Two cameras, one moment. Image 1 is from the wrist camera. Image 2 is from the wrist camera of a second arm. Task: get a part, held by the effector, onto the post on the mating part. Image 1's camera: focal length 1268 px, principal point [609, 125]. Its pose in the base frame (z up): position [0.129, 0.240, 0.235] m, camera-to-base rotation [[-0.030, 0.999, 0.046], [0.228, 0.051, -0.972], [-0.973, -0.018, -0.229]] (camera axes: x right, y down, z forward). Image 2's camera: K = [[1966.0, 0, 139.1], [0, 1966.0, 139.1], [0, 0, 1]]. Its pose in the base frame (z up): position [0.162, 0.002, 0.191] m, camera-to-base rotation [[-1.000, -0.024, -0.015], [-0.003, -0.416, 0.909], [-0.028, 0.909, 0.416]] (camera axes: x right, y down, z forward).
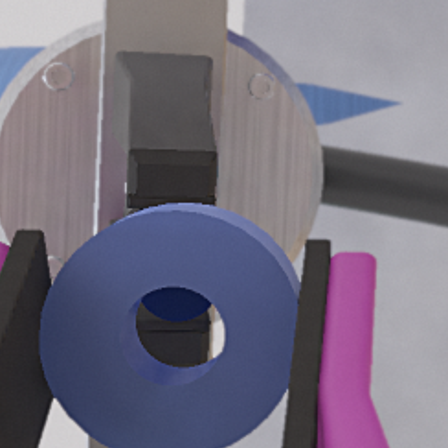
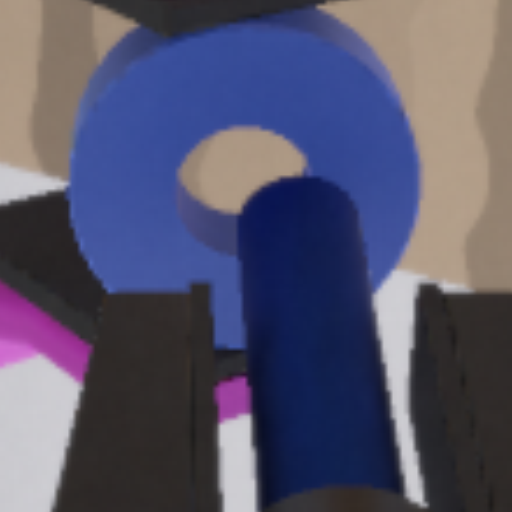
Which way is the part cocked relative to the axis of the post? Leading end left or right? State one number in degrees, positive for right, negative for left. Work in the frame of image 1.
10
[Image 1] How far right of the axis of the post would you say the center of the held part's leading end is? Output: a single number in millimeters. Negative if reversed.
0.4
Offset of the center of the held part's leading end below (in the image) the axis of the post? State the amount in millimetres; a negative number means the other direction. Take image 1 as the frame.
3.2
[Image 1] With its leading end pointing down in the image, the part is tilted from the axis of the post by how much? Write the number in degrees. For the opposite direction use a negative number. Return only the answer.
1
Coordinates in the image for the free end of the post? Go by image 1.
[179, 281]
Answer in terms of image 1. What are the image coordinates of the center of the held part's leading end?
[184, 321]
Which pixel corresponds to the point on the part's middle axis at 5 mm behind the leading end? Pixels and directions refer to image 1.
[176, 331]
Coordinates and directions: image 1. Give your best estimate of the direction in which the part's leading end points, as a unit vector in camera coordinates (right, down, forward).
[-0.17, -0.04, 0.98]
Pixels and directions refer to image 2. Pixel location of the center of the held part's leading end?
[244, 192]
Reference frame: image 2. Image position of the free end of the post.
[298, 227]
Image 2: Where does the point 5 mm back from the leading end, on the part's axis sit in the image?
[241, 163]
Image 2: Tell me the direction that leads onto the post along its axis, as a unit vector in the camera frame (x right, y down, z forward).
[0.00, 0.52, -0.85]
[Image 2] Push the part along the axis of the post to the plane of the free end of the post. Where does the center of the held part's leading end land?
[247, 220]
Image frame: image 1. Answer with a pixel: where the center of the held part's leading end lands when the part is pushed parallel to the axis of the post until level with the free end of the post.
[183, 314]
